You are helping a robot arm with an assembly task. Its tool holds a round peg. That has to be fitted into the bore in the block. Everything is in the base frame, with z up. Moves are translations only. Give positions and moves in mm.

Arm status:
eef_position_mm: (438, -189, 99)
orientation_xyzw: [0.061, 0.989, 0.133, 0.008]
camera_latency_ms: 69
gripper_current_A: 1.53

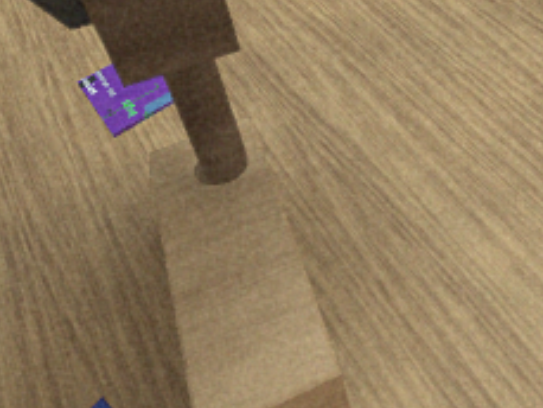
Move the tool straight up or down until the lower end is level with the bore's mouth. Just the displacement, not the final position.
(0, 0, -7)
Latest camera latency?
69 ms
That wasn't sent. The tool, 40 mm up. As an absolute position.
(438, -189, 139)
